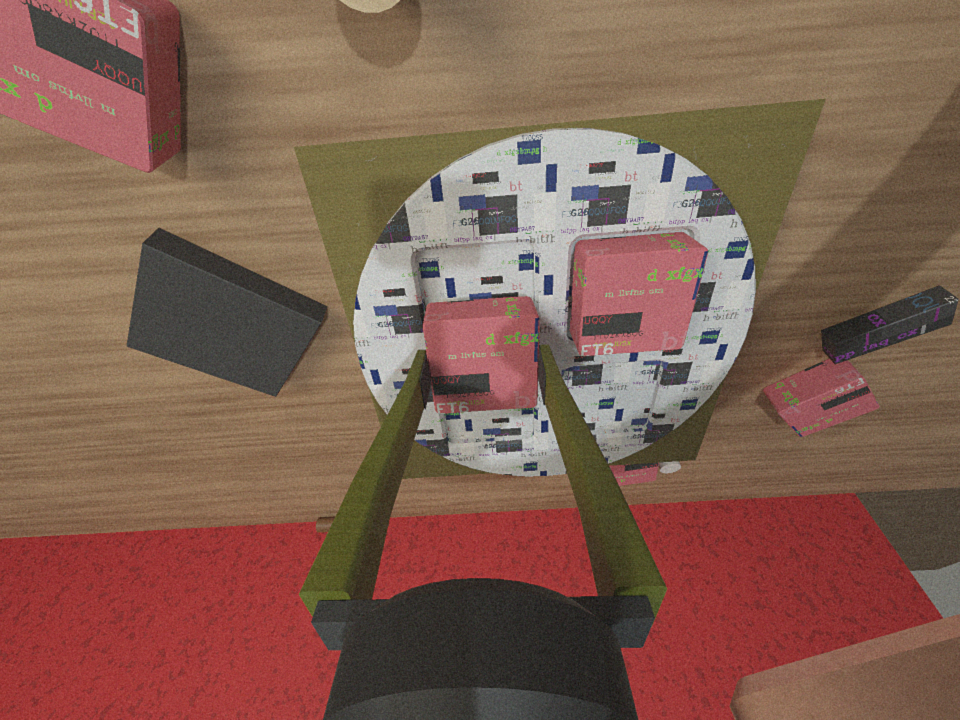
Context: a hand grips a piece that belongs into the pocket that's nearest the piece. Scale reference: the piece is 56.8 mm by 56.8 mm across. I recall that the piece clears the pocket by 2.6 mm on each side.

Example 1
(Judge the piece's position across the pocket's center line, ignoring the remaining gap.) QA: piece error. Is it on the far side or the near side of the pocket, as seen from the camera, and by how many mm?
Far side, 23.9 mm
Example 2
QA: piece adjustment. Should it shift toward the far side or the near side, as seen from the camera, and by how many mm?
Near side, 23.9 mm
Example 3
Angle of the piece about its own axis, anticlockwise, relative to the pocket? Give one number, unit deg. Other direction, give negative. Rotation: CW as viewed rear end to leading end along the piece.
-1
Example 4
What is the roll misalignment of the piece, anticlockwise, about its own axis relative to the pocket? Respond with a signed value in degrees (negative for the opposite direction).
-1
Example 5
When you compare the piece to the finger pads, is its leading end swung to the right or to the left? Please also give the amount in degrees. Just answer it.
3° left
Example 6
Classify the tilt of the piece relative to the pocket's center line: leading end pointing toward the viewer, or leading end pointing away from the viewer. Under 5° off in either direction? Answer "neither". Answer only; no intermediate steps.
neither
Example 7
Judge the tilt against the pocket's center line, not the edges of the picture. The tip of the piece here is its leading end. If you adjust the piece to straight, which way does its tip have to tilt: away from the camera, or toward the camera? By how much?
Toward the camera, 4 degrees
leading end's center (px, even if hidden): (482, 345)
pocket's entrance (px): (478, 302)
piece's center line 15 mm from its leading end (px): (483, 358)
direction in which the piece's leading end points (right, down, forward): [-0.04, -0.52, 0.86]
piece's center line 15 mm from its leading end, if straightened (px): (482, 360)
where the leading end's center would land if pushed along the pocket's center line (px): (481, 339)
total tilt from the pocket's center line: 4°
